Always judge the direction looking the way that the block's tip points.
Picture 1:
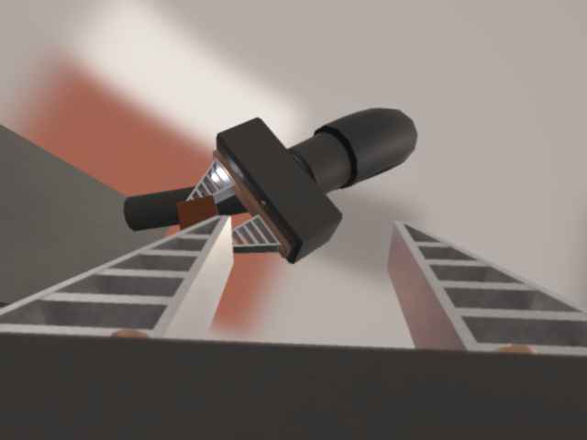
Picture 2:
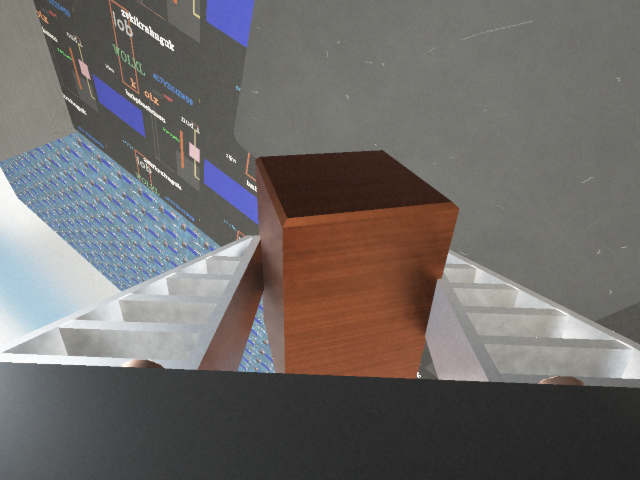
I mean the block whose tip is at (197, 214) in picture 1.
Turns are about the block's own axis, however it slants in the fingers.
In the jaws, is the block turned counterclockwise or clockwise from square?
counterclockwise
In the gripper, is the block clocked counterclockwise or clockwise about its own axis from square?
counterclockwise
